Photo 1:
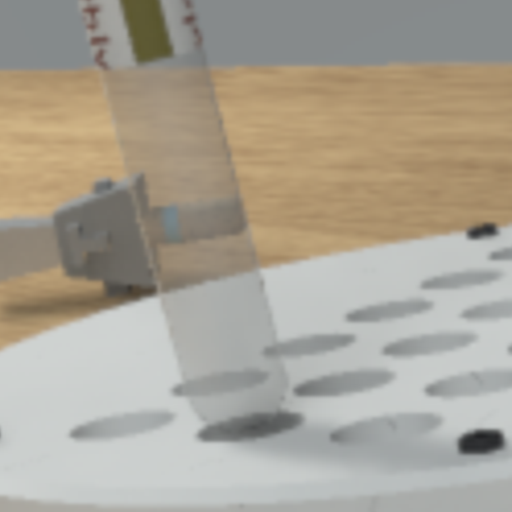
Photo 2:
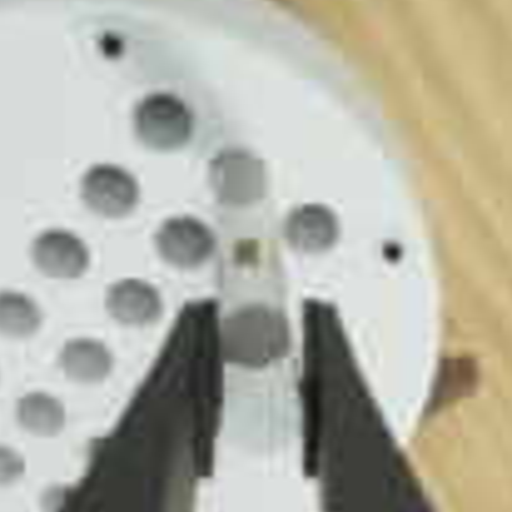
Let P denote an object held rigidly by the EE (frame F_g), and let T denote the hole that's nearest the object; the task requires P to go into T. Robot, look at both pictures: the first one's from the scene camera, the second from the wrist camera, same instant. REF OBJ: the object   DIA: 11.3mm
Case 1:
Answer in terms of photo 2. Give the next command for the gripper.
Swing the object's tail end 4° left, pivoting on its tip. Shift the object 0.21 cm farther from the camera. Then push it straight in.
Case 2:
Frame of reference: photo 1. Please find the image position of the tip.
[248, 429]
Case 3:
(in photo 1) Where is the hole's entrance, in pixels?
[250, 426]
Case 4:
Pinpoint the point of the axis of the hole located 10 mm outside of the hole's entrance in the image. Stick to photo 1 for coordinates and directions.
[235, 339]
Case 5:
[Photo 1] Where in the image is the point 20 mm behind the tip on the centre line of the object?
[202, 255]
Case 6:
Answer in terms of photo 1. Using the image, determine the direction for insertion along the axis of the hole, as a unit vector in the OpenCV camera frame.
[0.13, 0.95, 0.28]
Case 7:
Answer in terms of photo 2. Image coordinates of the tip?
[240, 169]
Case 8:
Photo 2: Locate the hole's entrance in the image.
[238, 178]
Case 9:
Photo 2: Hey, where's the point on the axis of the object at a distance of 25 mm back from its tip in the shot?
[245, 225]
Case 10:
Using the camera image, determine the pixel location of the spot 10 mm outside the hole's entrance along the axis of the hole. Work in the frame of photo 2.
[236, 199]
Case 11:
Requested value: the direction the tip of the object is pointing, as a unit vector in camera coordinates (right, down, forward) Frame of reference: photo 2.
[-0.08, -0.49, 0.87]
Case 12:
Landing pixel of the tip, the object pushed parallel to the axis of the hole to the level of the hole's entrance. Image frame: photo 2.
[240, 168]
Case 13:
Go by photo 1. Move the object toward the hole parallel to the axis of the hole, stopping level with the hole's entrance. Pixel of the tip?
[248, 431]
